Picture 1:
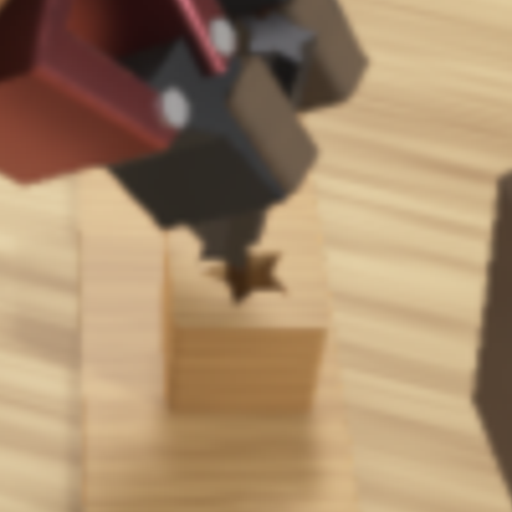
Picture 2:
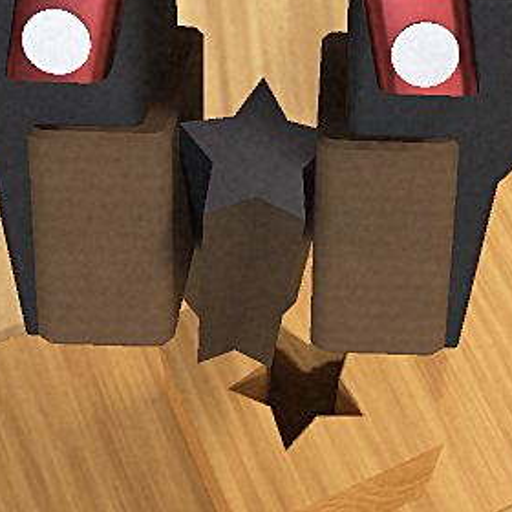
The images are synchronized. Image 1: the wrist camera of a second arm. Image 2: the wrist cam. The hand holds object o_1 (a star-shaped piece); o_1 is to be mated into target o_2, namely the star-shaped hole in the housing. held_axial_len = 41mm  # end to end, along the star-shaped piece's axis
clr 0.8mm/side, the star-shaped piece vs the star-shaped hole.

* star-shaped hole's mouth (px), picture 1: (246,271)
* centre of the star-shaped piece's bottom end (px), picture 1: (222,244)
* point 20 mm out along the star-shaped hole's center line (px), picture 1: (258,182)
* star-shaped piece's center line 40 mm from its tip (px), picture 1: (275,41)
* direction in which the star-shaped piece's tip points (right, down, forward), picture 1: [-0.15, 0.68, 0.72]
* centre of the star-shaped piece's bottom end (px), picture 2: (237,317)
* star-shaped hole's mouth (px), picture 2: (300,380)
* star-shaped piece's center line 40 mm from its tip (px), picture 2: (257,159)
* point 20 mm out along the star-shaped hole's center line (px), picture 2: (304,309)
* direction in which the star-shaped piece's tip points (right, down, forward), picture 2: [-0.11, 0.40, 0.91]
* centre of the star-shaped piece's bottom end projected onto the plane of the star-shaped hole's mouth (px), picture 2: (239,356)
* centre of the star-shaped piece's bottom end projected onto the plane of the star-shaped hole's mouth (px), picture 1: (217,293)

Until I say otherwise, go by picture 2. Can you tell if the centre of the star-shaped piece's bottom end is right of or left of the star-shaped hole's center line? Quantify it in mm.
left, 6.4 mm

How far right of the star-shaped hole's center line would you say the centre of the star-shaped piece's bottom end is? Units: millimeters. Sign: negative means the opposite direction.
-6.4

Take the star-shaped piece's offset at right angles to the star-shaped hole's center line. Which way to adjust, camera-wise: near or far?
Near.

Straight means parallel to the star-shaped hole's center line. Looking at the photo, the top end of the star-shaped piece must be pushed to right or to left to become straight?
left

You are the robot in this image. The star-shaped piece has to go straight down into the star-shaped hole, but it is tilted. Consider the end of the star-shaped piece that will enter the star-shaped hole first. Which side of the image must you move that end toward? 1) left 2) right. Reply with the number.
2

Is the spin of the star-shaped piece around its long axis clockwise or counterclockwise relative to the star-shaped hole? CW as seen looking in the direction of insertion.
clockwise

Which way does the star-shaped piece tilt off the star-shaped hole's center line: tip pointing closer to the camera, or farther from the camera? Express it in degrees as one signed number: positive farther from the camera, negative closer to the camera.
5

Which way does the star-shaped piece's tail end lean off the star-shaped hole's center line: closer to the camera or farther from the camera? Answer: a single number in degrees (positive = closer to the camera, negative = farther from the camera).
5
